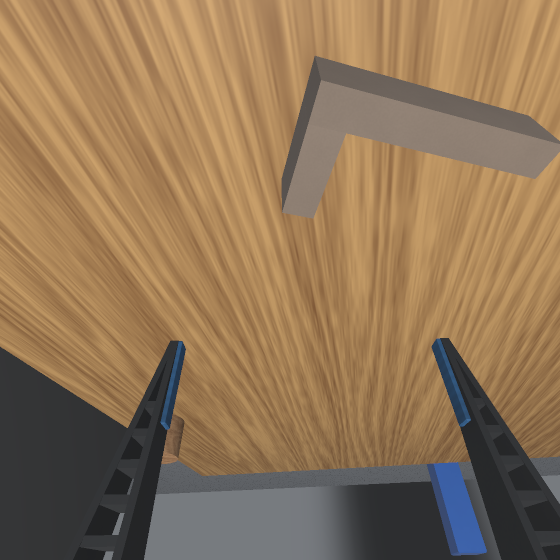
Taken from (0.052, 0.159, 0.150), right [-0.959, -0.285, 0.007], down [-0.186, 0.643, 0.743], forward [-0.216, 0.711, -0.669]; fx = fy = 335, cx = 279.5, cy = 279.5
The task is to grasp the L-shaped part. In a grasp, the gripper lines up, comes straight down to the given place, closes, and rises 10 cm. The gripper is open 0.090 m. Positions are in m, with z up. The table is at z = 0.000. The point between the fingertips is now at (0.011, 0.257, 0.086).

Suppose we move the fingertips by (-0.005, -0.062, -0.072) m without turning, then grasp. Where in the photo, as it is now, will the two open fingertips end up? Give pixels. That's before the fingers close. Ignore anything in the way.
(246, 96) and (485, 93)

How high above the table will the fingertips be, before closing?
0.014 m

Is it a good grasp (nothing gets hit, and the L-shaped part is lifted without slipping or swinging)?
No

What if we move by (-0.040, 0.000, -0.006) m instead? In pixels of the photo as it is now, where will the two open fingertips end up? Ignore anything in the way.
(290, 345) and (515, 343)
